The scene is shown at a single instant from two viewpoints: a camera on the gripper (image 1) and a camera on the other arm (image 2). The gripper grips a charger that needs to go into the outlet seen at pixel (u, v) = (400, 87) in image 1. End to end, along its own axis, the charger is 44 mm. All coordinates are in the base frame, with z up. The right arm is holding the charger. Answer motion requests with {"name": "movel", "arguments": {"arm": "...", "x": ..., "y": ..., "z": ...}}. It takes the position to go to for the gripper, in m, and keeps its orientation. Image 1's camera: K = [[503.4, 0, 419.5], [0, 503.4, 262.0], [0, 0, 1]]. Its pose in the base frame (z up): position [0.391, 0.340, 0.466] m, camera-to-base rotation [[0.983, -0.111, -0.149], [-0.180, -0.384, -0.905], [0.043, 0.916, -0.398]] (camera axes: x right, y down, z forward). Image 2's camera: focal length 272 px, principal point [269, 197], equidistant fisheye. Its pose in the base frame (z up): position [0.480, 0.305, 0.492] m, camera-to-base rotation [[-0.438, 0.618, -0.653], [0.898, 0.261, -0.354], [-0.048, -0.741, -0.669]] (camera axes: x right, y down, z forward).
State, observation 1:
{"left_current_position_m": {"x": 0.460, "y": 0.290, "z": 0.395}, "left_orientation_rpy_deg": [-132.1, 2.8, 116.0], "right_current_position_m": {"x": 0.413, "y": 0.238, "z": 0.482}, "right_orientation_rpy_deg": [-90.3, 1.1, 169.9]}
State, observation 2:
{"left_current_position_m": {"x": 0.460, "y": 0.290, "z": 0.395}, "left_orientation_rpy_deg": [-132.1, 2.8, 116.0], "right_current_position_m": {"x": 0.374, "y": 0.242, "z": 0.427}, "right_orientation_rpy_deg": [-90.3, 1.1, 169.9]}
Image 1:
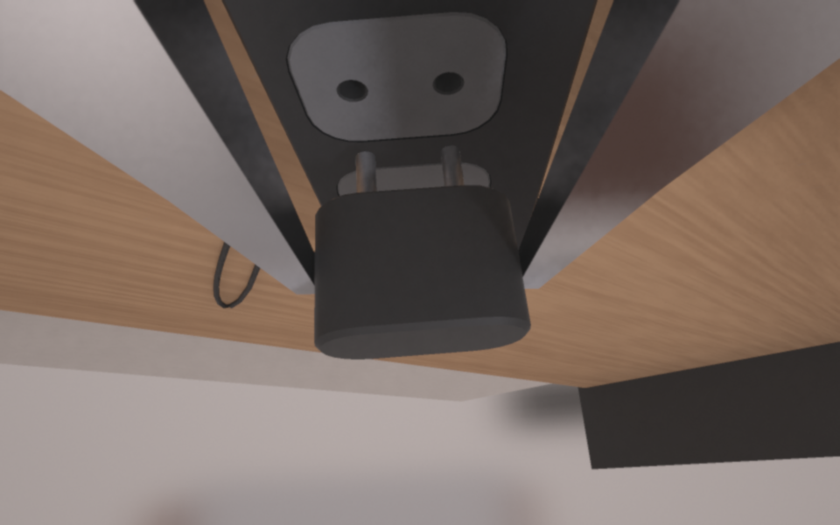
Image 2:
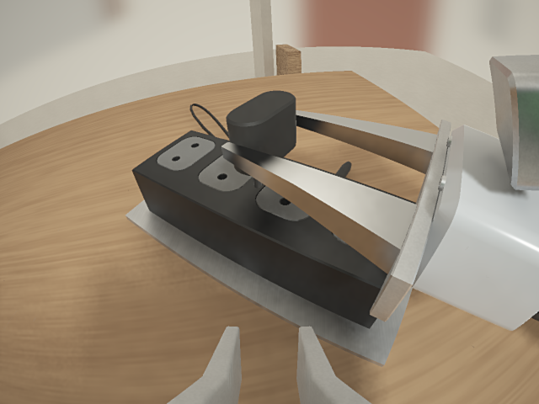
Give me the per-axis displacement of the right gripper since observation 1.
{"x": -0.039, "y": 0.004, "z": -0.055}
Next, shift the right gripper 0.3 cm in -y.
{"name": "movel", "arguments": {"arm": "right", "x": 0.374, "y": 0.239, "z": 0.427}}
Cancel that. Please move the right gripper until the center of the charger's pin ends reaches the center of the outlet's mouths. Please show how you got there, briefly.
Now at {"x": 0.374, "y": 0.242, "z": 0.427}
Move by {"x": 0.002, "y": 0.016, "z": -0.004}
x: 0.374 + 0.002 = 0.376
y: 0.242 + 0.016 = 0.258
z: 0.427 - 0.004 = 0.423
Answer: {"name": "movel", "arguments": {"arm": "right", "x": 0.376, "y": 0.258, "z": 0.423}}
